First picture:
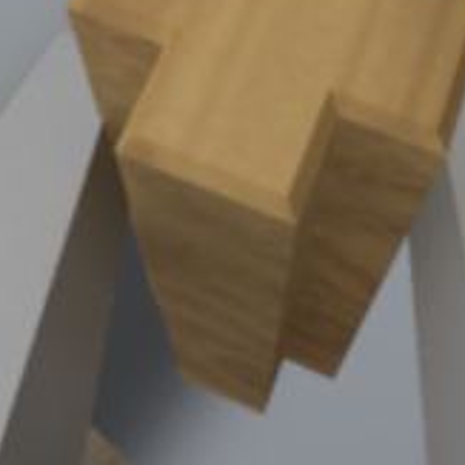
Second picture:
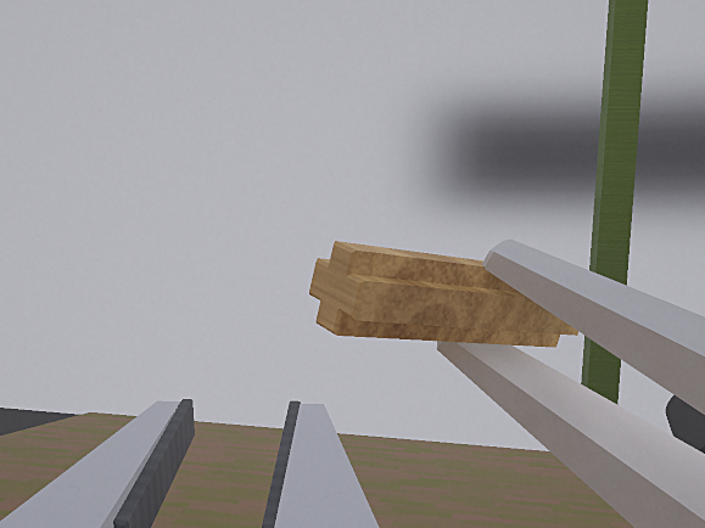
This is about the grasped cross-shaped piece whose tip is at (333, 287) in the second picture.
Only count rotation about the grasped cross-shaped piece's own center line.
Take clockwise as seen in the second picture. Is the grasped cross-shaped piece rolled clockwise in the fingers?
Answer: no
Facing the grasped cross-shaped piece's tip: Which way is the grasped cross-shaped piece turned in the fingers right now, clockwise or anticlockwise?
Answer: anticlockwise
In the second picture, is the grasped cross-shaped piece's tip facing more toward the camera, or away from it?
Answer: toward
